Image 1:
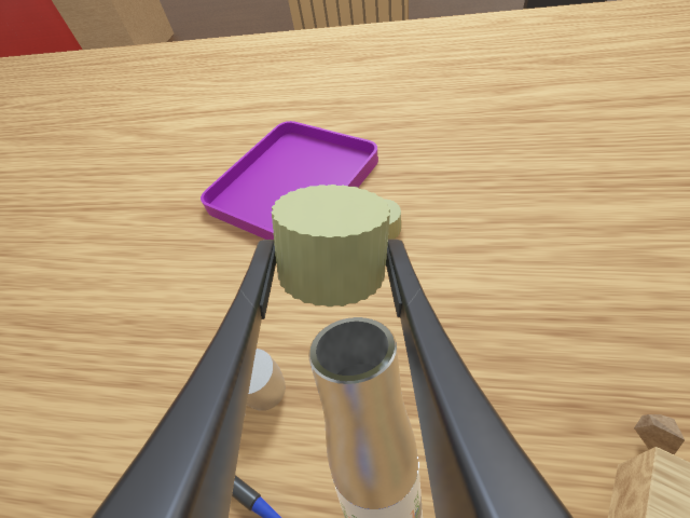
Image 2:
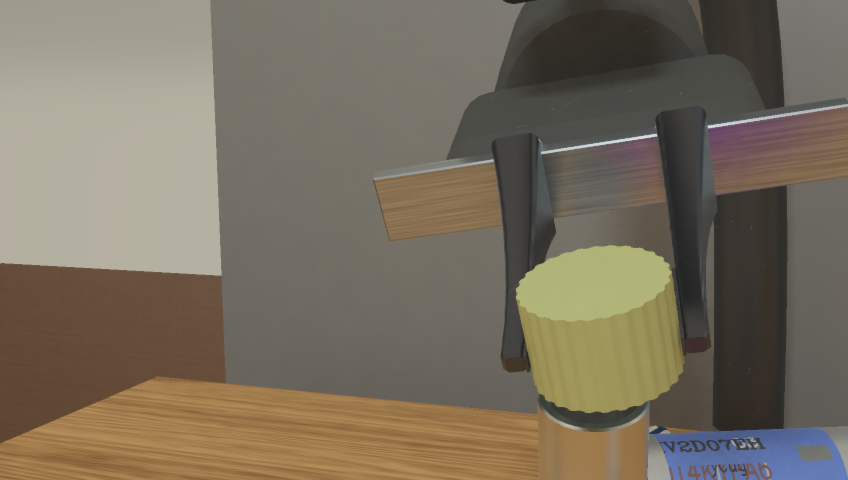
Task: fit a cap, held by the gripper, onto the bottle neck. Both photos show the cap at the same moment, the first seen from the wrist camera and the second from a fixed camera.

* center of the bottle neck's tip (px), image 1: (351, 346)
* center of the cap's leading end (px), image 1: (331, 272)
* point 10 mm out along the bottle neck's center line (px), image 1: (346, 317)
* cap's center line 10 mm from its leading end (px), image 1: (331, 240)
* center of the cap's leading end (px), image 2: (607, 368)
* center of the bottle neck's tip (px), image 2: (593, 396)
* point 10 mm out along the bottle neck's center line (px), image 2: (593, 355)
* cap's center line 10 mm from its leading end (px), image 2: (599, 323)
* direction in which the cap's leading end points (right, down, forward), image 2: [0.22, 0.89, 0.40]
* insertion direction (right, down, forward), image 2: [0.06, 0.90, 0.44]
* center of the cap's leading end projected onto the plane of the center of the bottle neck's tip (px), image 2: (607, 434)
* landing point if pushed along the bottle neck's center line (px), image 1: (340, 315)

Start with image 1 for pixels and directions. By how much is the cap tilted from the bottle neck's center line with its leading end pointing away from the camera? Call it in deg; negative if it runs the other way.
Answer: 2

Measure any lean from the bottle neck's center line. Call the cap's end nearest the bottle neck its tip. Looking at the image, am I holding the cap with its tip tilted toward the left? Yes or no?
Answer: Yes

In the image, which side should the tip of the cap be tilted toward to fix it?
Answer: Right

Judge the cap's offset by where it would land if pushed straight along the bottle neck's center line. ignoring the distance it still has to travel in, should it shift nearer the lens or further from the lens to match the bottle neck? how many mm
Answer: nearer the lens, 13.0 mm

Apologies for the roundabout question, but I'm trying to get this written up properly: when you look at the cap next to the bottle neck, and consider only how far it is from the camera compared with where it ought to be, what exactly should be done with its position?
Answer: Move it closer to the camera
